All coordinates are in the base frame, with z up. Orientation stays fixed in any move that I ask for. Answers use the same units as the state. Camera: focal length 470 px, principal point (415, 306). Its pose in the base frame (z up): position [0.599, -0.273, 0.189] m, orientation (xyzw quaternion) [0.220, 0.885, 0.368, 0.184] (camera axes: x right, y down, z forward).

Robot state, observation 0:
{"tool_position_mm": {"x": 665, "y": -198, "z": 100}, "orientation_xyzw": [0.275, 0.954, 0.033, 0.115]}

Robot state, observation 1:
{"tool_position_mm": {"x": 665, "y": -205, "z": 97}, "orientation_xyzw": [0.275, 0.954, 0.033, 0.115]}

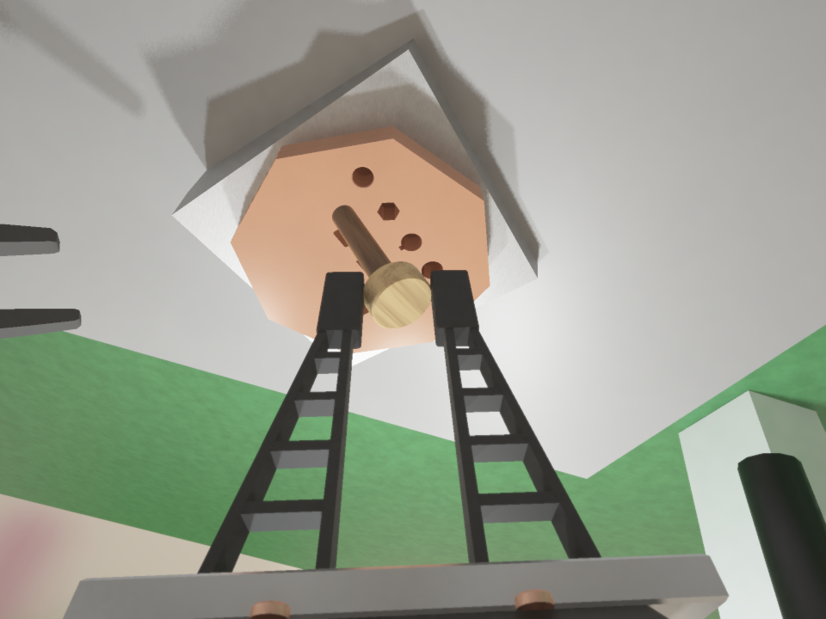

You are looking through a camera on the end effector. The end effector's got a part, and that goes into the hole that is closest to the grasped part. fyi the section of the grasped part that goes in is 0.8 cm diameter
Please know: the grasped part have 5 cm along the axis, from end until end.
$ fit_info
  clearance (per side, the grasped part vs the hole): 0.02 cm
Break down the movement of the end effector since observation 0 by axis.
{"x": 0, "y": -7, "z": -3}
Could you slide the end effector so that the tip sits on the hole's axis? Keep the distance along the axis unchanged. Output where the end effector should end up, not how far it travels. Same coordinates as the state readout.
{"x": 661, "y": -201, "z": 96}
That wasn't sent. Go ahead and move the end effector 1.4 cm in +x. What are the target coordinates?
{"x": 679, "y": -205, "z": 97}
